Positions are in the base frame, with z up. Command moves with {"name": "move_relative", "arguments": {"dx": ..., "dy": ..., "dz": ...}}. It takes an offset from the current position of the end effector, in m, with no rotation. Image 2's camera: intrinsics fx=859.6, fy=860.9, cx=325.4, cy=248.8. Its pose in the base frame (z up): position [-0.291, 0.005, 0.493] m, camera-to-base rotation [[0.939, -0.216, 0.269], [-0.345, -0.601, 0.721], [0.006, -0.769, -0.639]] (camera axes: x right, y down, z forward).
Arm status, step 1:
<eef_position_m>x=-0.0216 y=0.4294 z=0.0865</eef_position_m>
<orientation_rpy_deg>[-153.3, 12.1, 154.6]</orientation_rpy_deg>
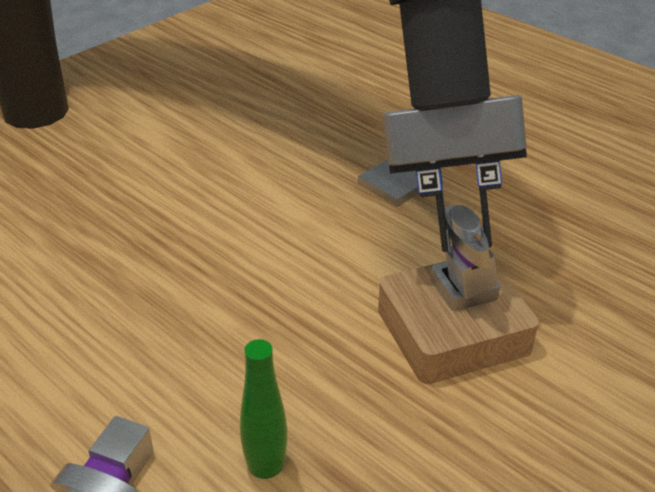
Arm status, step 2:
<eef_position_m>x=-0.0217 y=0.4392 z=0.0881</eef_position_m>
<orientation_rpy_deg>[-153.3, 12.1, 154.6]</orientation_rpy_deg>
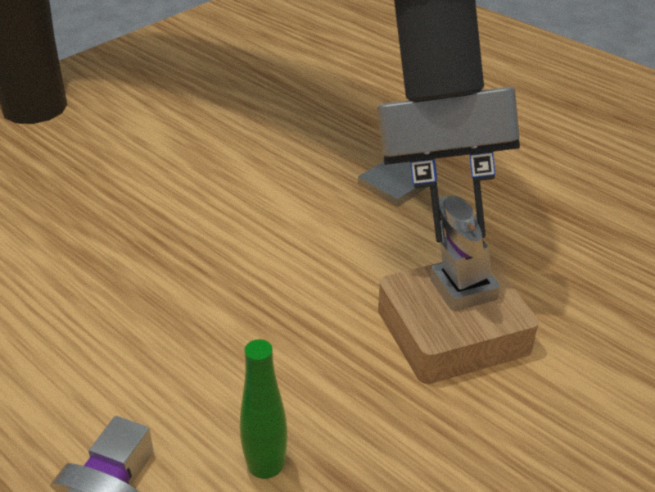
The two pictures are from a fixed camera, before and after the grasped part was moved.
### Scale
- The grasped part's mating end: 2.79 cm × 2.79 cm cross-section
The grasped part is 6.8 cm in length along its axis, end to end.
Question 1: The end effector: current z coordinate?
0.0881 m
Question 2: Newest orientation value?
[-153.3, 12.1, 154.6]
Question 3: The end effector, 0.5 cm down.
{"name": "move_relative", "arguments": {"dx": 0.0000, "dy": 0.0000, "dz": -0.0050}}
